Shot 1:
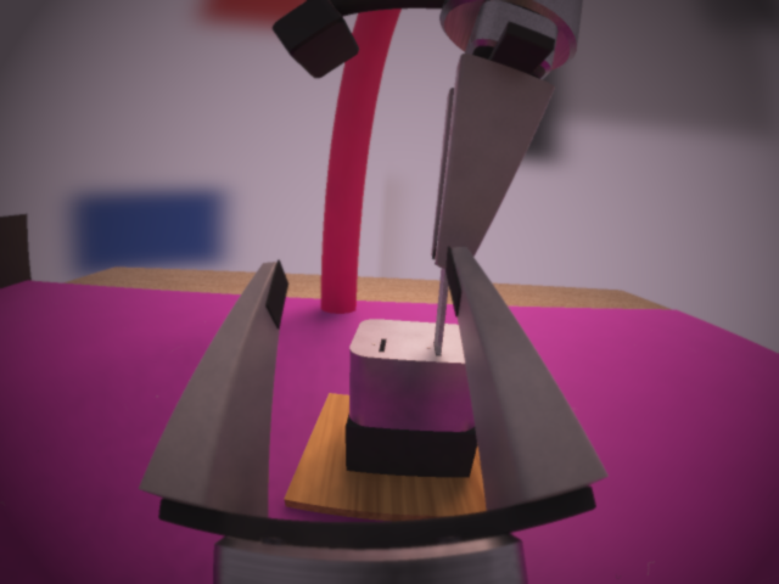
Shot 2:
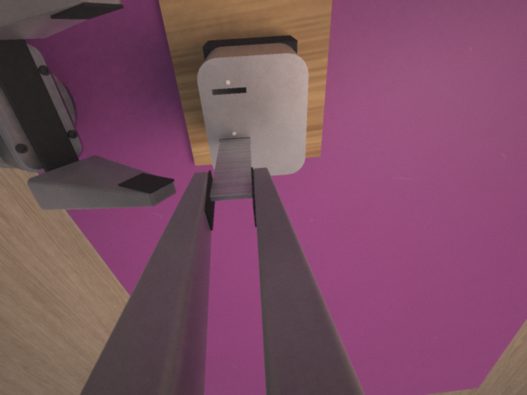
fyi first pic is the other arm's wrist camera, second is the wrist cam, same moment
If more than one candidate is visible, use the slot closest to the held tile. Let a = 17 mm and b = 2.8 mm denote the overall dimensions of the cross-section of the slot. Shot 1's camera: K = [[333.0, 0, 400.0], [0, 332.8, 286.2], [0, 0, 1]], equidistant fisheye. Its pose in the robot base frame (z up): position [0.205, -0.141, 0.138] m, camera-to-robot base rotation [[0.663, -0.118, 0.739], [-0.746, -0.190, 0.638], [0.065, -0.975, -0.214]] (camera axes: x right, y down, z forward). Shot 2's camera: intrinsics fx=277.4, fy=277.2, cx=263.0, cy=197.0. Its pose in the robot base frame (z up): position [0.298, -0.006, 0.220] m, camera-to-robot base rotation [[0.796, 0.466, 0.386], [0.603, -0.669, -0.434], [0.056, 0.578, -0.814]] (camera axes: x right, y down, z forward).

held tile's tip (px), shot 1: (437, 348)
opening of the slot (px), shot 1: (437, 348)
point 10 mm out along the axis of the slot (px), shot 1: (439, 329)
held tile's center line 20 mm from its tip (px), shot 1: (441, 308)
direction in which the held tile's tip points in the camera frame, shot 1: [-0.07, 0.97, 0.22]
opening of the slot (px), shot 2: (235, 140)
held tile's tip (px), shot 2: (235, 140)
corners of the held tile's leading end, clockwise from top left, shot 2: (220, 139), (250, 137), (250, 141), (220, 143)
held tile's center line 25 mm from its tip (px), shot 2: (233, 162)
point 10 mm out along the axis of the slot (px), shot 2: (234, 148)
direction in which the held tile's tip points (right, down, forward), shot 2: [-0.05, -0.58, 0.81]
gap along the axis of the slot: 0 mm
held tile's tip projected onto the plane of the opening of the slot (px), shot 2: (235, 140)
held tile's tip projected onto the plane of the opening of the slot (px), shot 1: (437, 348)
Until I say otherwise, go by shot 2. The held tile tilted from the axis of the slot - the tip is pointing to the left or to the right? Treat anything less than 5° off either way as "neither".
neither
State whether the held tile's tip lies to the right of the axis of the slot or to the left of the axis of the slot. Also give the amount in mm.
0 mm
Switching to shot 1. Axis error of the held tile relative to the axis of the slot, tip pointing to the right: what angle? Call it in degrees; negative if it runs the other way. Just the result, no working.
-0.1
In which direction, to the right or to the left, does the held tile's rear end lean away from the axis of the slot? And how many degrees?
0.1° right
